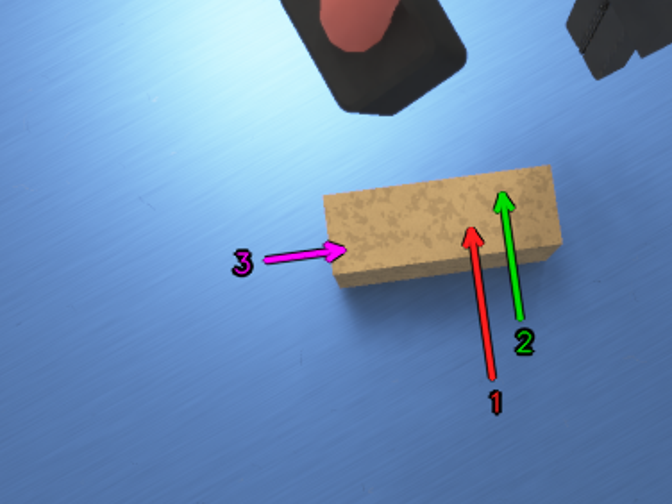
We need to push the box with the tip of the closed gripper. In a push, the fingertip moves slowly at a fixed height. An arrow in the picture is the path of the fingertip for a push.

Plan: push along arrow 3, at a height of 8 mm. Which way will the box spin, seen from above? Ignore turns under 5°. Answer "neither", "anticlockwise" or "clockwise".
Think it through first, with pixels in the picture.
The push goes from (266, 260) to (342, 250).
In the picture, it goes mostly right.
The center of mass is at (439, 229). Projected to the push's height, it's at (438, 235).
The push's line passes through the center of mass.
Pushing right, through the center of mass, slides it with almost no turn.
Answer: neither
